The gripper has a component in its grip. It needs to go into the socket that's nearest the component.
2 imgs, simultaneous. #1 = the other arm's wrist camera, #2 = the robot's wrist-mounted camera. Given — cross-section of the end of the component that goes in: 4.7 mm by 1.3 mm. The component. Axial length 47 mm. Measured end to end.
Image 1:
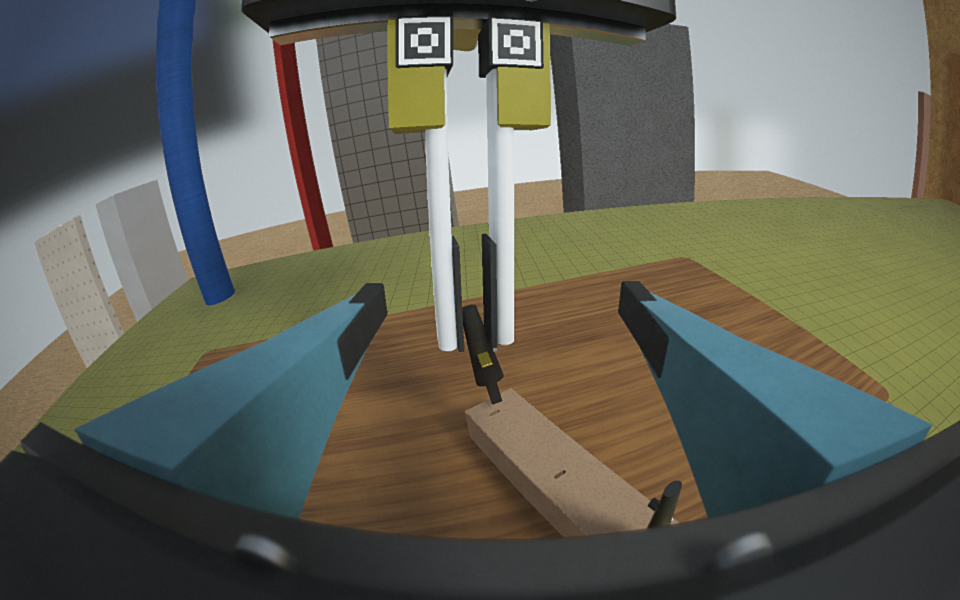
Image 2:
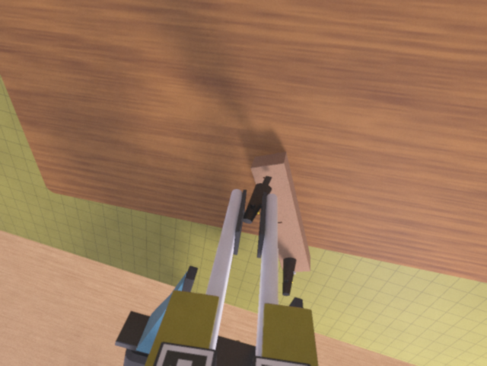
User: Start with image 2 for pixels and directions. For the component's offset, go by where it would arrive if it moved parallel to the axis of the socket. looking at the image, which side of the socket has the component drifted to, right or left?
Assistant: right

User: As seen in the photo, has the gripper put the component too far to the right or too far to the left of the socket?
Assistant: It has put it too far to the right.

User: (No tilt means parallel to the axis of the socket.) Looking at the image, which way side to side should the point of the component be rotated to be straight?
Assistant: Left

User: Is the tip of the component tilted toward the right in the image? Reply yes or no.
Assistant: yes

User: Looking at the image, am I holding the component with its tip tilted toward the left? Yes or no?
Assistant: No

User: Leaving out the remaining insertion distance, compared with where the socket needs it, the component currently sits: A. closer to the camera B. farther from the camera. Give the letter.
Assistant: A

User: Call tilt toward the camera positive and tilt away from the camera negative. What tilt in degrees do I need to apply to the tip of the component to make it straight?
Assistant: -2.8°

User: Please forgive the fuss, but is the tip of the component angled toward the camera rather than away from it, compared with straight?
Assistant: Yes
